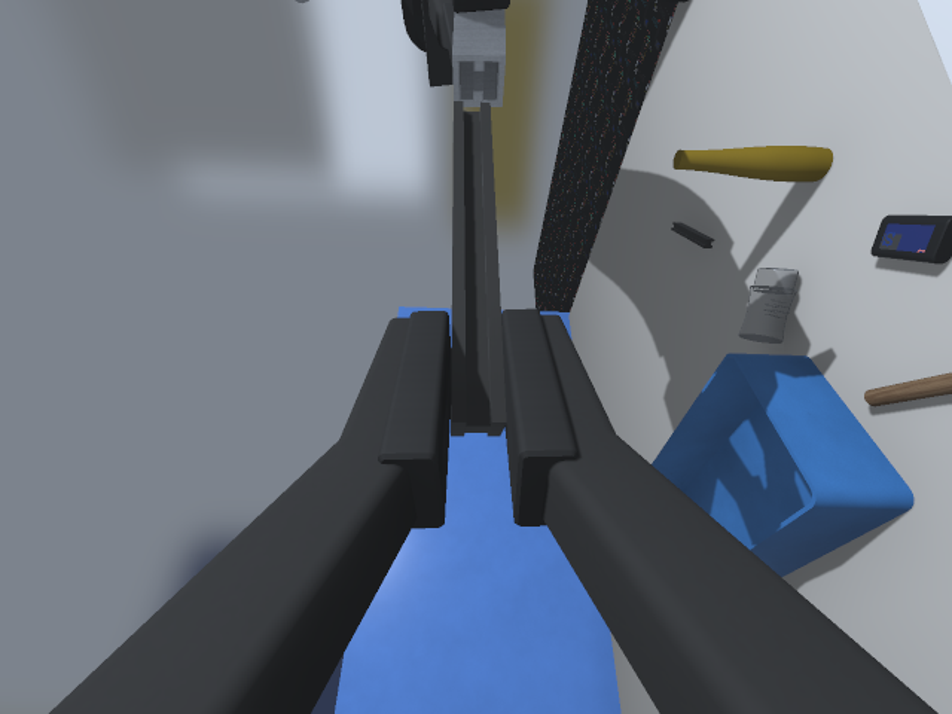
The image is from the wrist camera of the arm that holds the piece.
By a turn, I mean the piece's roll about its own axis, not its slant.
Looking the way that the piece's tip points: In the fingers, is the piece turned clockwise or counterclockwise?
Clockwise

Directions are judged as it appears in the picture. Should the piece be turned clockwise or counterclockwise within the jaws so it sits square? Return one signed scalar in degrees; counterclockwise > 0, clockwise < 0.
+4

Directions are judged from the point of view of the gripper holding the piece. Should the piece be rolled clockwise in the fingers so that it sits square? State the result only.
No
